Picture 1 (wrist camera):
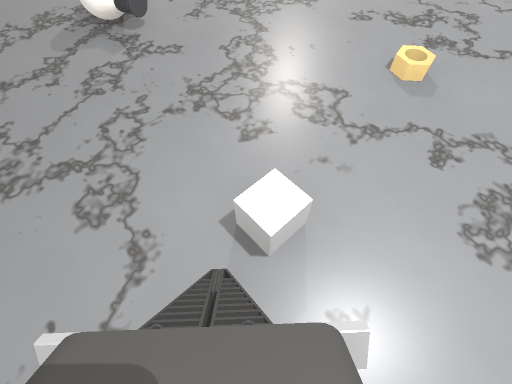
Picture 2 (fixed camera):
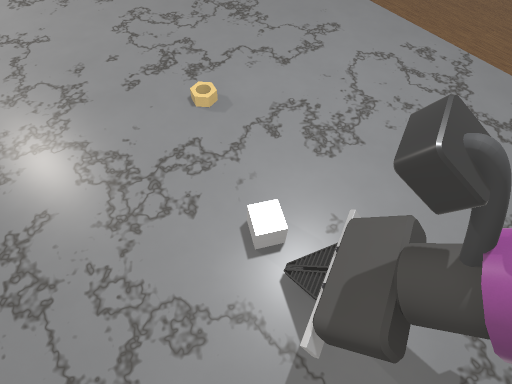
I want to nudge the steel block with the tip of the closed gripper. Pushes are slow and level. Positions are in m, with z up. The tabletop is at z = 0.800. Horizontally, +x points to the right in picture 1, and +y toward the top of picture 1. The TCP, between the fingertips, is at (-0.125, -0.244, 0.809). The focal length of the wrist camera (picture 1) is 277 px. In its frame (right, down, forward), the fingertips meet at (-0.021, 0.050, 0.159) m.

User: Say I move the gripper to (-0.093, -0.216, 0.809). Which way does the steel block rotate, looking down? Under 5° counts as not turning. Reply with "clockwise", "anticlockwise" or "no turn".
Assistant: anticlockwise
